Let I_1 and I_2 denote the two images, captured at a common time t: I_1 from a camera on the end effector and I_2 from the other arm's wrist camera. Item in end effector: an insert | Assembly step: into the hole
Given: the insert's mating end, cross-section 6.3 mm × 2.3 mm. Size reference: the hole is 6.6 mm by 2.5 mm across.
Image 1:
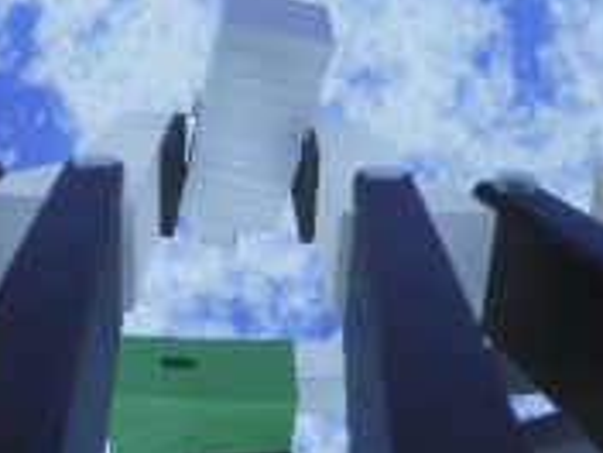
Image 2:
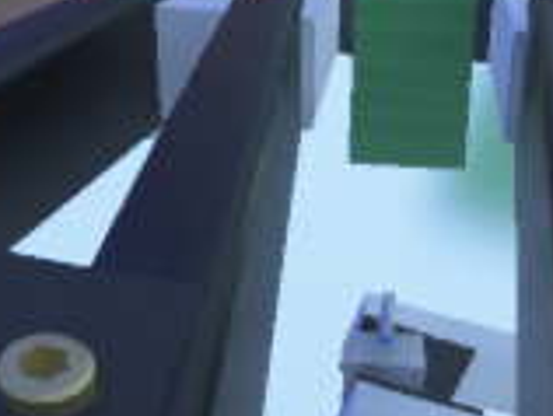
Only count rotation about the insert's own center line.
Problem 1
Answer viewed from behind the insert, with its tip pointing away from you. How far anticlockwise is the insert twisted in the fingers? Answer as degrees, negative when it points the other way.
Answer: 0
